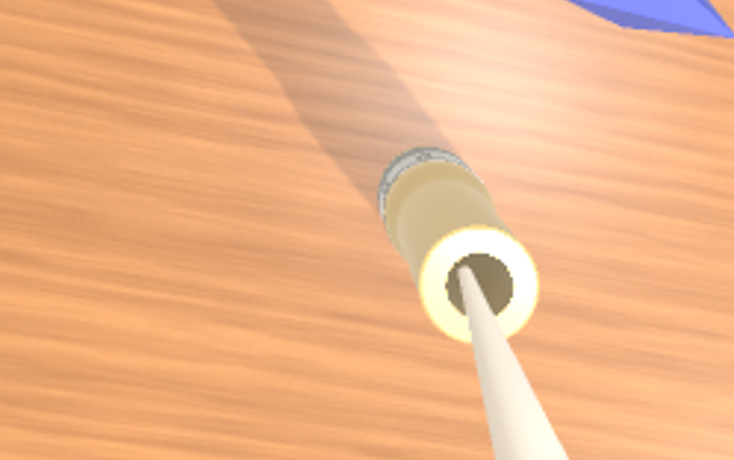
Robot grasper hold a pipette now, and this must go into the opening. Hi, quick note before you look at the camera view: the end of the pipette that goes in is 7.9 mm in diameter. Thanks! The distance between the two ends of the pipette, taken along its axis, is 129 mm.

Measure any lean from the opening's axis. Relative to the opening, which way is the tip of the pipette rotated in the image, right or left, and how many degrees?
Left, 3 degrees
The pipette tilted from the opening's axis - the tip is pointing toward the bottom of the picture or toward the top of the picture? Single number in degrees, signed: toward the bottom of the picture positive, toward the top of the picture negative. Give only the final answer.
-15
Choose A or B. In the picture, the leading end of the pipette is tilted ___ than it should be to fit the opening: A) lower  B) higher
B
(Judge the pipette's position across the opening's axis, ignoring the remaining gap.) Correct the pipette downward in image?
Yes
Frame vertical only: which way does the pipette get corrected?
Toward the bottom
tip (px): (464, 272)
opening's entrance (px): (479, 286)
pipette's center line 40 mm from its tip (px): (520, 433)
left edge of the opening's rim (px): (445, 288)
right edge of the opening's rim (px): (513, 285)
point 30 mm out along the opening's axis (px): (504, 330)
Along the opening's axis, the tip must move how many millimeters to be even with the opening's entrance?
Hard to tell from nearly end-on: probably 1 to 24 mm. A look from the side would settle it.
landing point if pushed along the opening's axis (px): (458, 260)
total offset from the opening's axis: 4 mm
